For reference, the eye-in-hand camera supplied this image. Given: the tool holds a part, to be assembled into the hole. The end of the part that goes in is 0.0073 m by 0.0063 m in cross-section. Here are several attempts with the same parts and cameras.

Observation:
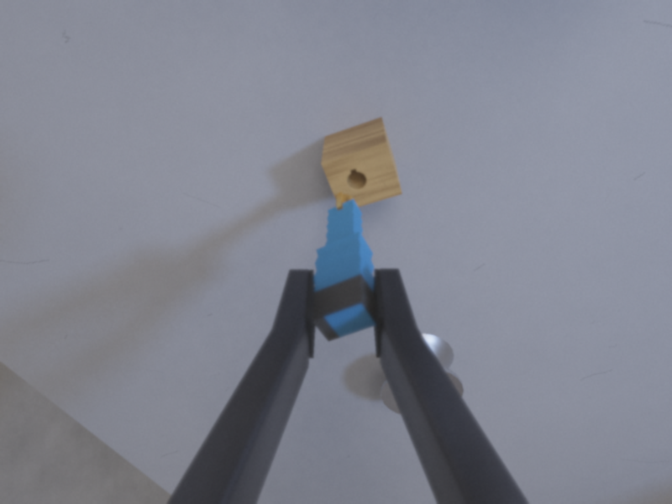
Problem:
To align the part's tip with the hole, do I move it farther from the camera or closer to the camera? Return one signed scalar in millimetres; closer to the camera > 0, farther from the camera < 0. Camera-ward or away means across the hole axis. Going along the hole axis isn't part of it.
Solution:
6

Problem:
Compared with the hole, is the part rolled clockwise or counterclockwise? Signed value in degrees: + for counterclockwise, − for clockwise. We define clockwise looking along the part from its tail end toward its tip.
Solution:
8

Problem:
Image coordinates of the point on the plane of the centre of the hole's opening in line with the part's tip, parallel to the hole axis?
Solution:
(344, 197)

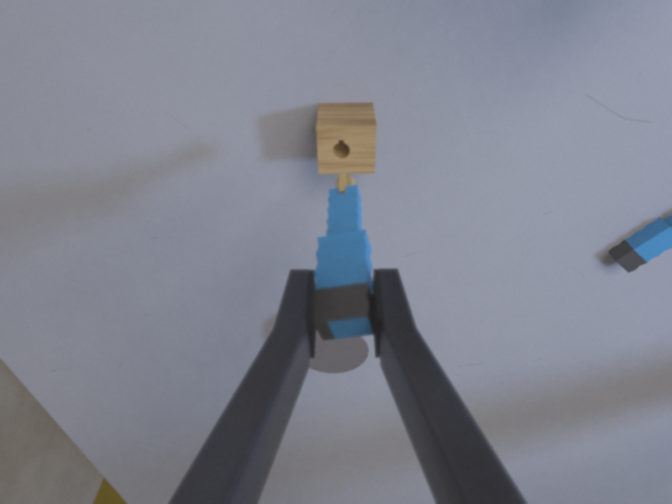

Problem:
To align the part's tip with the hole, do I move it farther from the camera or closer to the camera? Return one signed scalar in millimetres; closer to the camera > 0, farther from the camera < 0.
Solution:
-3

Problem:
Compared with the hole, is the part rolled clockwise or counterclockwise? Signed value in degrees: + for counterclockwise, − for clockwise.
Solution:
13

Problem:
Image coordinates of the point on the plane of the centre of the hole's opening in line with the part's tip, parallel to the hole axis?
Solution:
(344, 144)

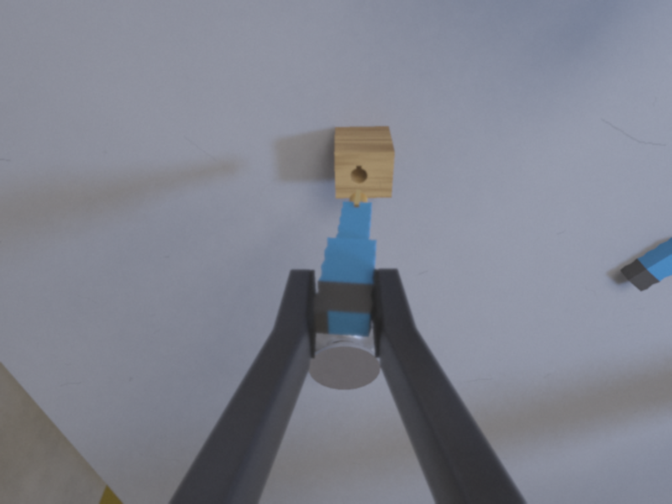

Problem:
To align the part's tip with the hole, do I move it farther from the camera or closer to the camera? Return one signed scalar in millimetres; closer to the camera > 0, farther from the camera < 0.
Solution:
-3

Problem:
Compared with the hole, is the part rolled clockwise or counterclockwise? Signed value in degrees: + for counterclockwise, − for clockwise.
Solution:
0

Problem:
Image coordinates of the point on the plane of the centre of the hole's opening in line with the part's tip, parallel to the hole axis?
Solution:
(356, 169)

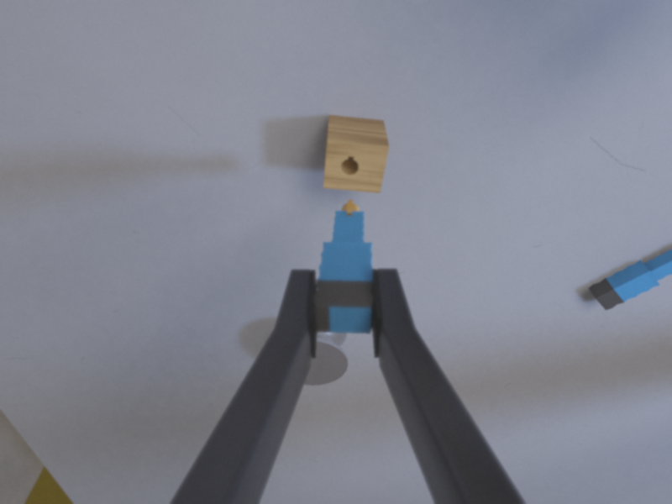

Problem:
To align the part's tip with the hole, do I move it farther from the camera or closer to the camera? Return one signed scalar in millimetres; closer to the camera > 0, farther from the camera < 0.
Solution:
6

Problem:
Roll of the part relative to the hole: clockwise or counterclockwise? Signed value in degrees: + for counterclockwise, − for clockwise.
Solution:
7

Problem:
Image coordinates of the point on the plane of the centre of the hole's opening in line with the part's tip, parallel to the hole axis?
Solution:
(349, 181)

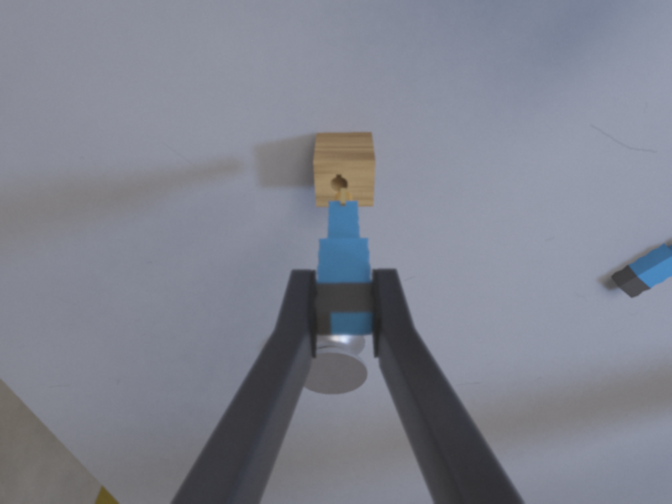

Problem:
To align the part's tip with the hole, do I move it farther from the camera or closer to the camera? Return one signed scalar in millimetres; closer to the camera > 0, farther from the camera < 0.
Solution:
-4

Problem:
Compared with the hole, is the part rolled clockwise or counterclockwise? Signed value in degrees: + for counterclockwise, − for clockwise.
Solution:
0

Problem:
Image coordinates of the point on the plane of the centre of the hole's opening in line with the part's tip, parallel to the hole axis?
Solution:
(343, 175)

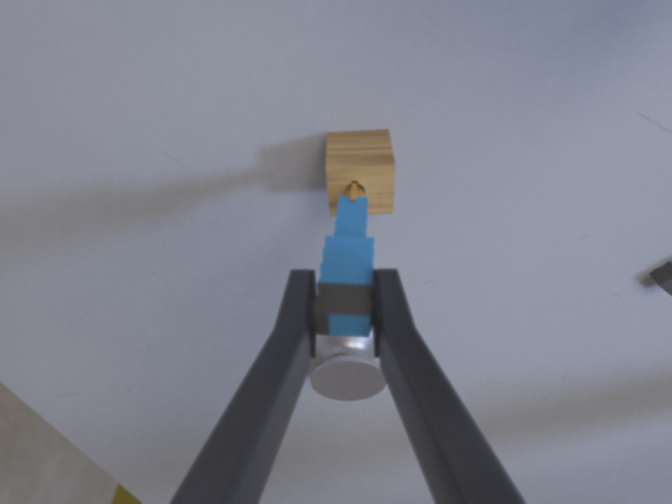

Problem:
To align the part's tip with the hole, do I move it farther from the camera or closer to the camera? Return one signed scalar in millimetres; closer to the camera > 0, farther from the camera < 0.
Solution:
0

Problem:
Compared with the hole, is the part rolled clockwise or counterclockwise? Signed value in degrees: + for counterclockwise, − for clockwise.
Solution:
-2

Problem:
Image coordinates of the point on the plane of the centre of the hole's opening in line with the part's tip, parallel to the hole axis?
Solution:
(354, 192)

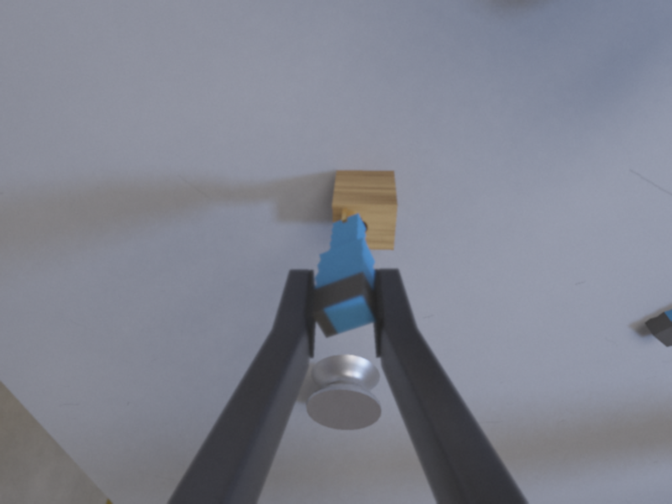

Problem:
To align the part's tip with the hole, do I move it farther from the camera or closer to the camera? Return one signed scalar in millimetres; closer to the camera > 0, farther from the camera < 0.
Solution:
-5

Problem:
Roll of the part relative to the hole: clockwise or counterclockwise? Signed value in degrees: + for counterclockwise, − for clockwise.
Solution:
25

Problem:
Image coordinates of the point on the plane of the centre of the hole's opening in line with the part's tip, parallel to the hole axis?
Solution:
(349, 216)

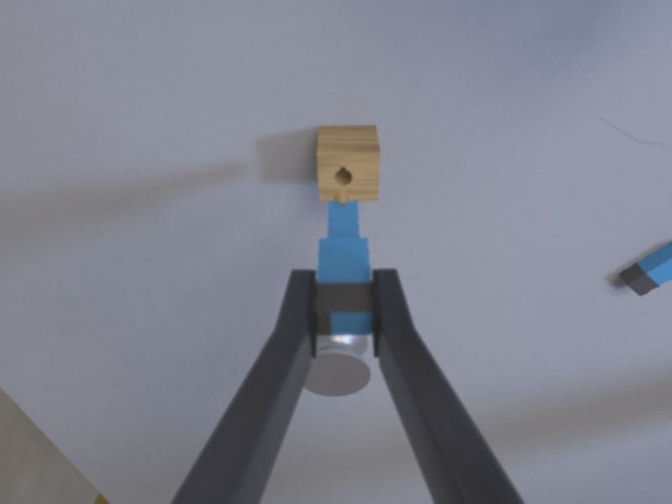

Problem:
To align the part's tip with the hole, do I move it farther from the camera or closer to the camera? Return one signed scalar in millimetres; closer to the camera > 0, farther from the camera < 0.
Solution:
0

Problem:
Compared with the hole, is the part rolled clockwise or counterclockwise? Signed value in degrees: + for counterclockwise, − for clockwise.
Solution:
0

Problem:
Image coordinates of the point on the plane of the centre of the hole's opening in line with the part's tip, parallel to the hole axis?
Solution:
(342, 178)
